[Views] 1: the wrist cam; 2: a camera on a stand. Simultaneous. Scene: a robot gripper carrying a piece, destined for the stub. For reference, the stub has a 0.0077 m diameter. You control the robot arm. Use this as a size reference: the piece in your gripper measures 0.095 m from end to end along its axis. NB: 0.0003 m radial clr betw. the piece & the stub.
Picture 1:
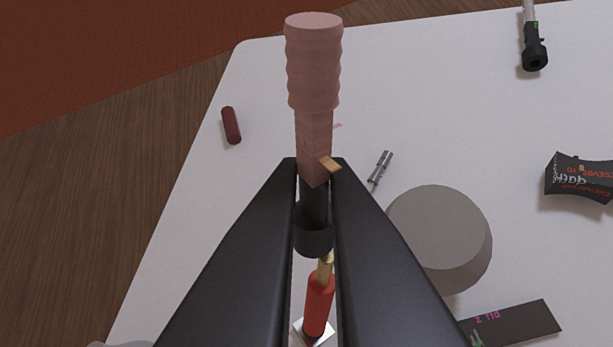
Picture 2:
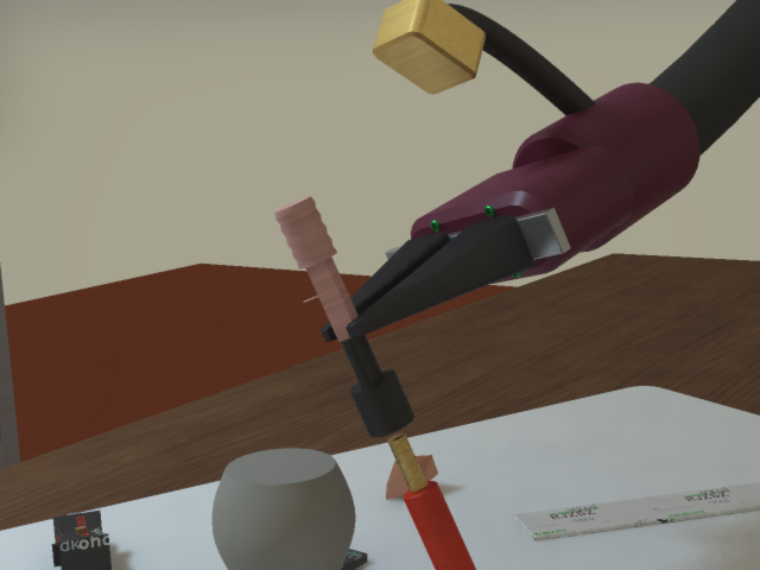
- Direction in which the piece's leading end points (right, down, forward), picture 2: [0.40, 0.90, 0.17]

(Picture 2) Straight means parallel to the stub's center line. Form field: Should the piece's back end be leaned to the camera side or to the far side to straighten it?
The back end should be leaned 5.0° to the far side.

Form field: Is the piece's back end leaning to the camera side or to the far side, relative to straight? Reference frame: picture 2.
The back end leans 5.0° to the camera side.
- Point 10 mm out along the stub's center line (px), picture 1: (329, 244)
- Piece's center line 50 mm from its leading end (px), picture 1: (313, 154)
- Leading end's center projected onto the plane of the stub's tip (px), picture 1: (312, 248)
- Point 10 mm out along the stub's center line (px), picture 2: (385, 413)

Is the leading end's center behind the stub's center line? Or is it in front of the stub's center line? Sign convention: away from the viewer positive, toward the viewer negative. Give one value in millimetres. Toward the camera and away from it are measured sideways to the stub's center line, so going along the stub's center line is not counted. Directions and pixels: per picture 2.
-7.9

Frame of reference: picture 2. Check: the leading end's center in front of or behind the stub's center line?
In front
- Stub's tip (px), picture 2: (395, 436)
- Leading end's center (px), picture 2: (392, 425)
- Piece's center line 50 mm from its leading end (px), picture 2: (340, 310)
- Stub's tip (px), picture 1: (326, 256)
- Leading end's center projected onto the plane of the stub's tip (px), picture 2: (398, 439)
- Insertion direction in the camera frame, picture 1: [-0.07, 0.71, 0.70]
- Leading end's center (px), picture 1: (313, 241)
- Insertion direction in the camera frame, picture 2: [0.41, 0.91, 0.08]
